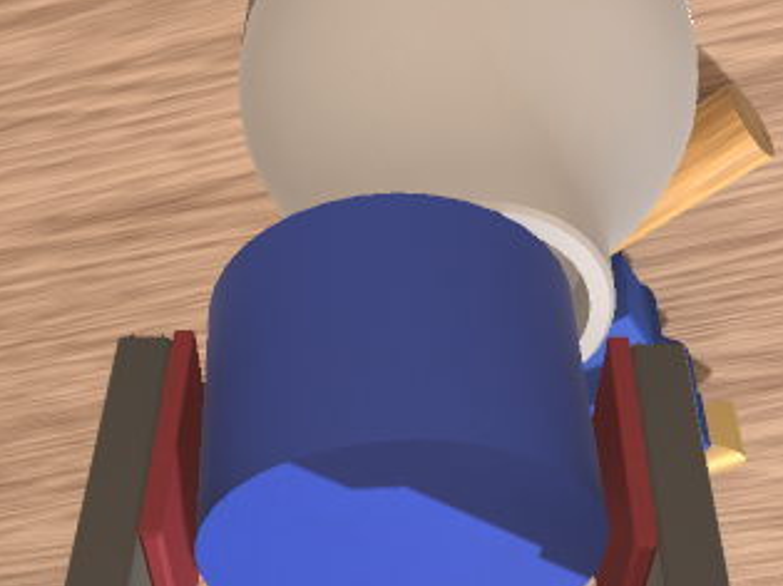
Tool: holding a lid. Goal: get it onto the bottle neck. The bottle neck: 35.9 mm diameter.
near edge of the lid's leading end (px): (384, 191)
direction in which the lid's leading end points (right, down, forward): [-0.03, -0.82, 0.57]
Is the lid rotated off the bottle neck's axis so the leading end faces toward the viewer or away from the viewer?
toward
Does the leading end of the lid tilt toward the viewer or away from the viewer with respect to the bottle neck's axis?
toward
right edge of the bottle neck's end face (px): (609, 313)
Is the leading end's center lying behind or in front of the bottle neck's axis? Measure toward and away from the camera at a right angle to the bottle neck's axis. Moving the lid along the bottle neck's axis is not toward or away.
in front
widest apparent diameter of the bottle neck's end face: 270 px
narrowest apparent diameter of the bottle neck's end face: 194 px
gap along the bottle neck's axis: 11.6 mm
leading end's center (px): (390, 323)
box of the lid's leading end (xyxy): [208, 191, 572, 427]
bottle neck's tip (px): (473, 315)
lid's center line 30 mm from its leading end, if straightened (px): (385, 535)
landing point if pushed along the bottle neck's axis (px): (392, 256)
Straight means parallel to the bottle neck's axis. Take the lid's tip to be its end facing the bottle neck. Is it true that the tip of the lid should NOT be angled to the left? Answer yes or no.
yes
